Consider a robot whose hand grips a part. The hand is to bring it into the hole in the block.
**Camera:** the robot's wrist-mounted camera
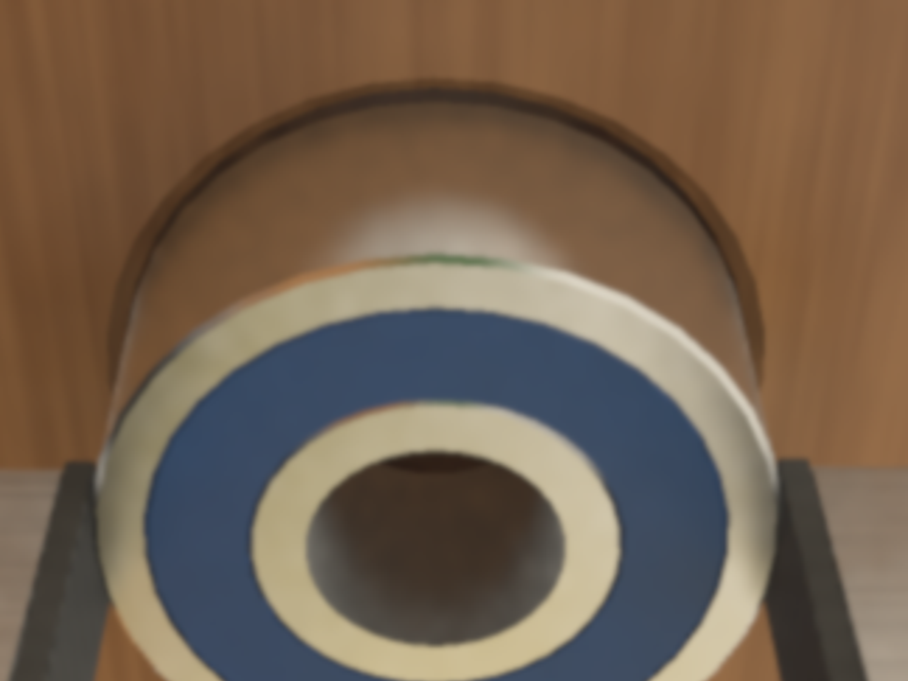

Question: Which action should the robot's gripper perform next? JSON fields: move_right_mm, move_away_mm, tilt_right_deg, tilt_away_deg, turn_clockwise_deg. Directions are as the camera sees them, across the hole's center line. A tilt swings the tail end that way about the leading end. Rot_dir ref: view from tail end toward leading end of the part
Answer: {"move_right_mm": 0.0, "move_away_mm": 0.0, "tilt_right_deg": 0, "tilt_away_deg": 0, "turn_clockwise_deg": 0}

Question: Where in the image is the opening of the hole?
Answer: (434, 380)

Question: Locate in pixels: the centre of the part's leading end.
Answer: (435, 383)

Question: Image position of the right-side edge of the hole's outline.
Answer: (744, 378)

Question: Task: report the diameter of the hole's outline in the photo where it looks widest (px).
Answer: 620 px

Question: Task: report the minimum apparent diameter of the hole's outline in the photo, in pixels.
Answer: 506 px

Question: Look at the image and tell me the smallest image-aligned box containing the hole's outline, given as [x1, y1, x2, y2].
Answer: [125, 99, 745, 605]

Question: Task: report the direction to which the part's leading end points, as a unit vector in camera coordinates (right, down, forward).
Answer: [0.01, -0.66, 0.76]

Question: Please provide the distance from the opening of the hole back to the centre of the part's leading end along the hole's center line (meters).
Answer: 0.0002 m

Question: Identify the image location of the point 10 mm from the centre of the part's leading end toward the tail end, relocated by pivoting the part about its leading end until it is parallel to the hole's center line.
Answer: (435, 502)

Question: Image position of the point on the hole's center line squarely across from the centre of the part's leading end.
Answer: (434, 382)

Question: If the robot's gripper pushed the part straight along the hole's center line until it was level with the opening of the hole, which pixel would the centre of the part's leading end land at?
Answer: (435, 380)
